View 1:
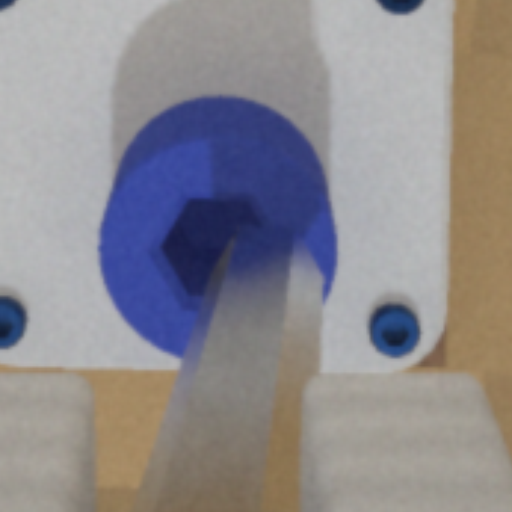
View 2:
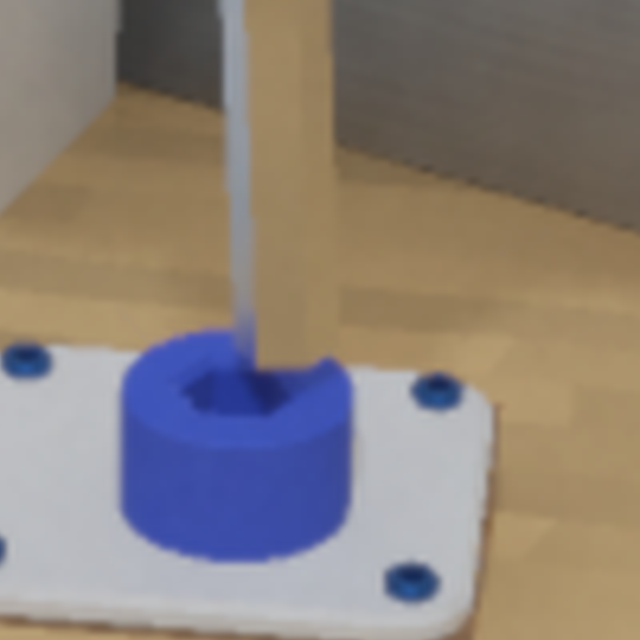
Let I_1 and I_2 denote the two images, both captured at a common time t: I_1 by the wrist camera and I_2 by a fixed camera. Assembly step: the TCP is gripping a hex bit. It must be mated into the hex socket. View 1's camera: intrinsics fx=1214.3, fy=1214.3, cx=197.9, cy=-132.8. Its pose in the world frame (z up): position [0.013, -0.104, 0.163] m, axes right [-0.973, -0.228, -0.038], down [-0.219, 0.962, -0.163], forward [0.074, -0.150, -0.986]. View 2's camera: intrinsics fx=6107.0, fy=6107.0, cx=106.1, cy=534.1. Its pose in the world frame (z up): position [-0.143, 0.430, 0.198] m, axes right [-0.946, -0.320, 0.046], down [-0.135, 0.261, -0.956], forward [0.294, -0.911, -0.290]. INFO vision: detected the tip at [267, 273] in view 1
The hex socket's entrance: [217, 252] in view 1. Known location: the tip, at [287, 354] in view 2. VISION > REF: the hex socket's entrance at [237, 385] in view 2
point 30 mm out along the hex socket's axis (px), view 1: [206, 439]
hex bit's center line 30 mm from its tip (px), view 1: [240, 418]
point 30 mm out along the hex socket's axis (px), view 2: [247, 94]
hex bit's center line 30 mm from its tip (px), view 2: [277, 44]
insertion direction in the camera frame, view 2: [-0.02, 0.85, 0.52]
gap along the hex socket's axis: 3.7 mm
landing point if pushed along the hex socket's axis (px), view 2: [285, 389]
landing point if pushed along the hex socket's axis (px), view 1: [267, 255]
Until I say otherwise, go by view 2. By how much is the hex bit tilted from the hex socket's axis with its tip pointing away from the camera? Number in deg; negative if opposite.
-7
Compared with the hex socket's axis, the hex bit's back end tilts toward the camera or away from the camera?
away
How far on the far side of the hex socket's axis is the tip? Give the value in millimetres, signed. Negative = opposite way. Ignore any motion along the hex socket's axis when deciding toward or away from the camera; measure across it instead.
-0.6
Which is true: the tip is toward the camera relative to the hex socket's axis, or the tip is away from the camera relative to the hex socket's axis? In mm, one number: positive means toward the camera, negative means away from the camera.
0.6
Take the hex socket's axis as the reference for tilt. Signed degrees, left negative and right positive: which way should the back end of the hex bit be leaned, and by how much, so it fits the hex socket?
+4°
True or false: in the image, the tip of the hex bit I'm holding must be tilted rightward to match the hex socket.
False
